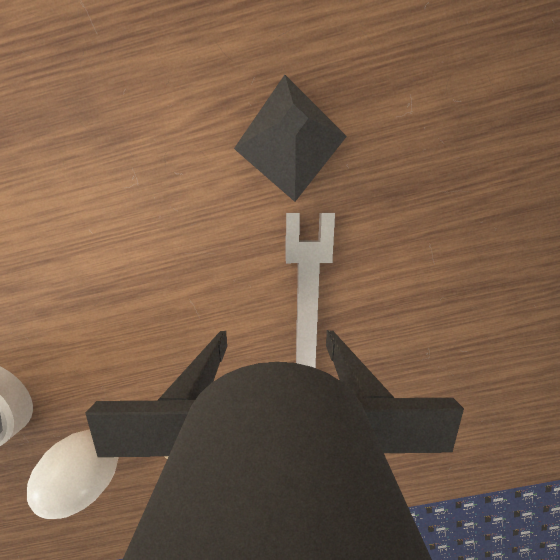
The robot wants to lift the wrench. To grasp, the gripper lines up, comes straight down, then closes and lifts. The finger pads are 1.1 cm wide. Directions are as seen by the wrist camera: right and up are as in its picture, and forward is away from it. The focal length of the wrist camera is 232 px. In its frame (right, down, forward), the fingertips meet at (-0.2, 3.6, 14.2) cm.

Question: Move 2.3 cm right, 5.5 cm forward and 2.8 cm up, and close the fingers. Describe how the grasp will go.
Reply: It's held firmly, and lifts cleanly.
